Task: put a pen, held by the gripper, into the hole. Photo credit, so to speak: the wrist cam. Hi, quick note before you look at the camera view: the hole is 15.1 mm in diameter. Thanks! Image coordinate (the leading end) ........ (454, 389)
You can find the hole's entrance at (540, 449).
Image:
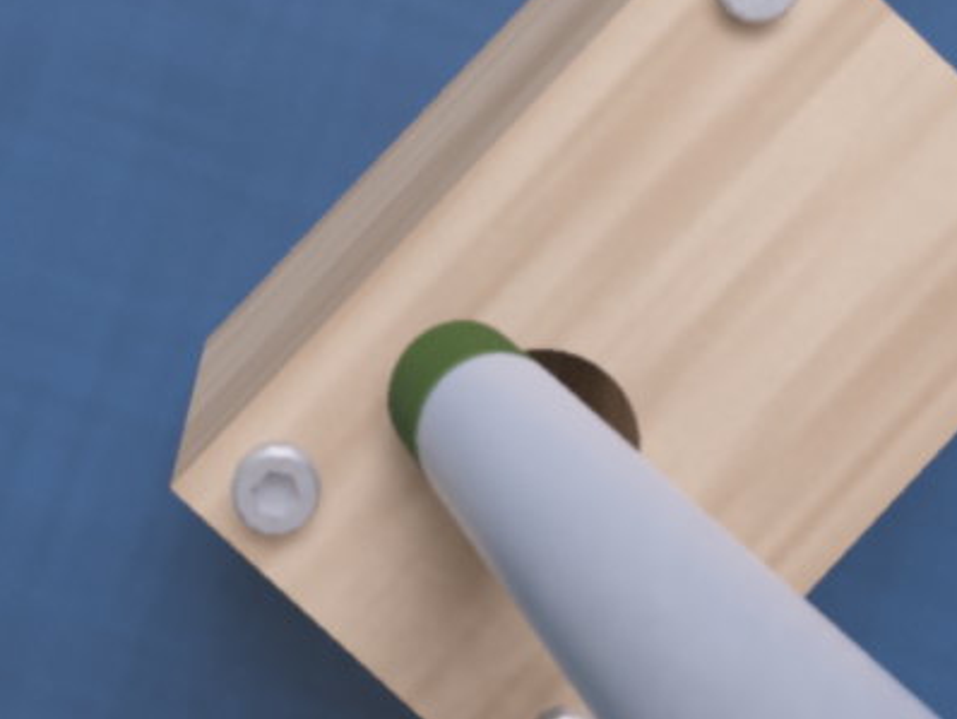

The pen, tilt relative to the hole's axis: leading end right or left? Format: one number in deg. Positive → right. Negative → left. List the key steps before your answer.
Leading end at (454, 389)
30 mm back along its center line: (610, 563)
If it were straight, that would be at (506, 590)
The difference has a component of 107.2 px right
At about 19.12 px/mm, that's 107.2 / 19.12 = 5.6 mm
Its back end leans asin(5.6 / 30) = 11° that way, so its leading end points left
=> -11

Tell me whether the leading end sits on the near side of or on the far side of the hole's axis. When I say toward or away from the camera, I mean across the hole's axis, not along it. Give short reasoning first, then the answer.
Leading end at (454, 389), hole at (540, 449)
Gap along the axis ≈ 2.3 mm
Pushed straight in, it lands at (451, 378)
Its miss has a component of 95.6 px to the near side
Scale that way ≈ 13.34 px/mm
Offset = 95.6 / 13.34 = 7.2 mm
=> Near side

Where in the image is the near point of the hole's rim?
(509, 353)

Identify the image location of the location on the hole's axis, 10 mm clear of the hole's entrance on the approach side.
(562, 507)

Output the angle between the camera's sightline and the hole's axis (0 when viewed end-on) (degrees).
23
